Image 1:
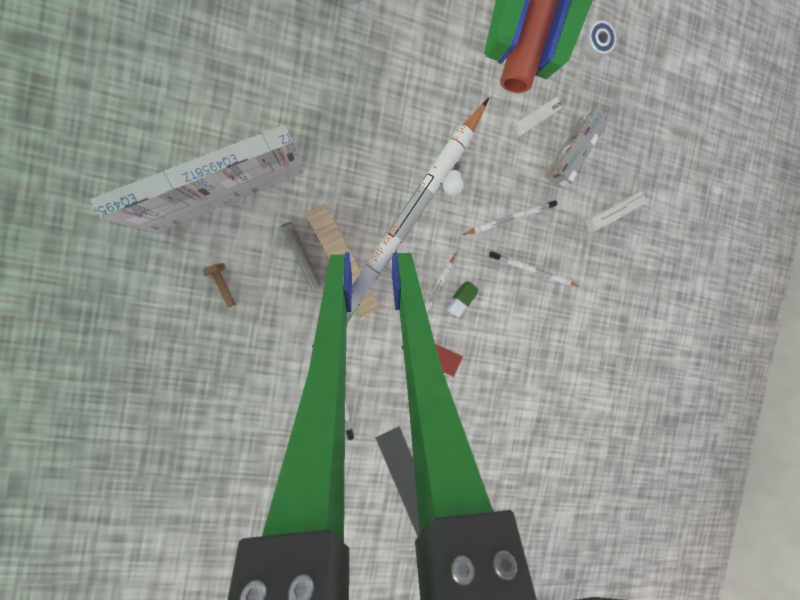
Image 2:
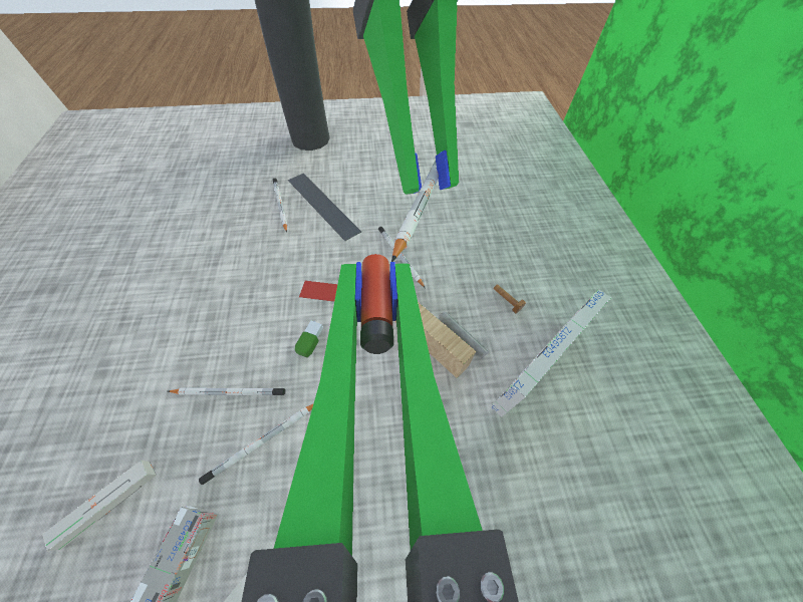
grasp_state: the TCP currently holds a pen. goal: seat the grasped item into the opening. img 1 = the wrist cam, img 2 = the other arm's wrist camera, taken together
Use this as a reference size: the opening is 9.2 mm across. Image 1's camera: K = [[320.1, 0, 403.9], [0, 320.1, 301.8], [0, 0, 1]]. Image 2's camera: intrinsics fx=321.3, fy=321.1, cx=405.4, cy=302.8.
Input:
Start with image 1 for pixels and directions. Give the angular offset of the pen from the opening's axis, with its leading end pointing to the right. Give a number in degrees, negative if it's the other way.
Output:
+19
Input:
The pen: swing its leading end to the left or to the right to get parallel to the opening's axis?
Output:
left
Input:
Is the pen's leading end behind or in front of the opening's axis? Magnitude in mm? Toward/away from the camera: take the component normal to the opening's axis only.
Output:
behind, 1.3 mm
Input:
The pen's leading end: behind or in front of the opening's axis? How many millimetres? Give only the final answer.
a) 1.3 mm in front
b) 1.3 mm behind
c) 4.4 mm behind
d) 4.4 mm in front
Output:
b
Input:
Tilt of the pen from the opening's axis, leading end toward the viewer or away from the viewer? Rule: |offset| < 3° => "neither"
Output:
away
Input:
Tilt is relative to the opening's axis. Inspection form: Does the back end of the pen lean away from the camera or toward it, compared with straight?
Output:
The back end leans 5° toward the camera.
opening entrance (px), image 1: (515, 85)
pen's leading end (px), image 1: (488, 97)
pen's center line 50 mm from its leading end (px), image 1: (419, 201)
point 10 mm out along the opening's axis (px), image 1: (507, 111)
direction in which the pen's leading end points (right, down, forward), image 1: [0.57, -0.81, -0.13]
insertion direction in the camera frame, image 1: [0.26, -0.95, -0.19]
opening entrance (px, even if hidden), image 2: (375, 264)
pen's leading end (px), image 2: (392, 261)
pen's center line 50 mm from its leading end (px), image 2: (416, 210)
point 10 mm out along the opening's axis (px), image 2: (375, 250)
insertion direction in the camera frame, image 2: [0.08, 0.74, -0.67]
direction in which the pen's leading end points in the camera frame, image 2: [-0.27, 0.70, -0.66]
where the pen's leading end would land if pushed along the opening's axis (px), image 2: (392, 269)
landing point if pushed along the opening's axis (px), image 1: (493, 82)
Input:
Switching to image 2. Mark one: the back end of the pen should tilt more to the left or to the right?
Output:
left
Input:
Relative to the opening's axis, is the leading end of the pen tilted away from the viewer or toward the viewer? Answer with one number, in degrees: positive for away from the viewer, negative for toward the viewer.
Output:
-1
